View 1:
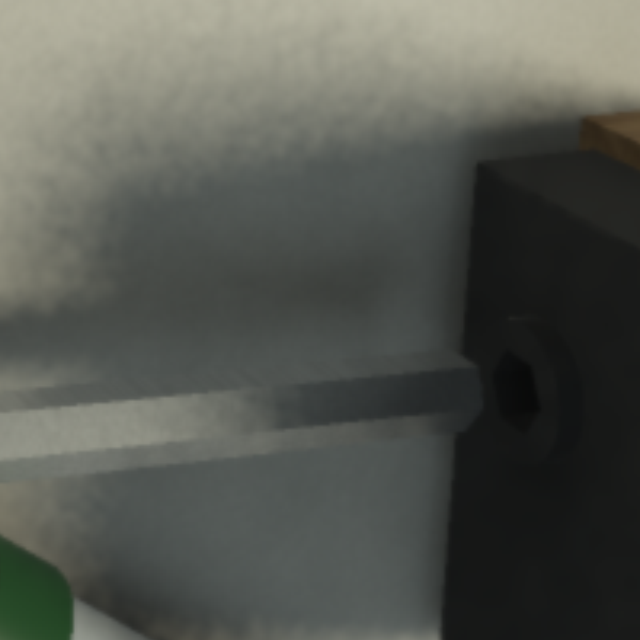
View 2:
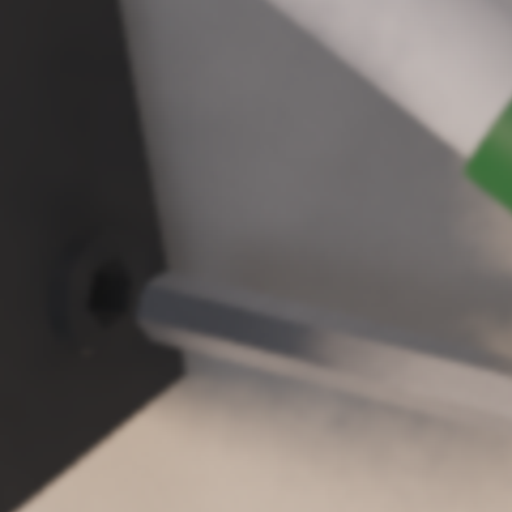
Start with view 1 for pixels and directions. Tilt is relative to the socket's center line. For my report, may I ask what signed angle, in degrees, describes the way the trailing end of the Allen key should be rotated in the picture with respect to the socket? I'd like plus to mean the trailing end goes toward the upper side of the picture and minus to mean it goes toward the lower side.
-1.6°
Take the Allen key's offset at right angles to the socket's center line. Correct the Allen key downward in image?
Yes
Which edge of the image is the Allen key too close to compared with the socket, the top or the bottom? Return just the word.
top
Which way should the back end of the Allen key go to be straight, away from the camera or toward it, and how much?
Away from the camera, 7.3 degrees.
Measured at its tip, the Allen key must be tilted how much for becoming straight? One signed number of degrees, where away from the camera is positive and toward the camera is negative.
-7.3°
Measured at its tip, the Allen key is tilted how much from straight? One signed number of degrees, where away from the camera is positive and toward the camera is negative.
+7.3°
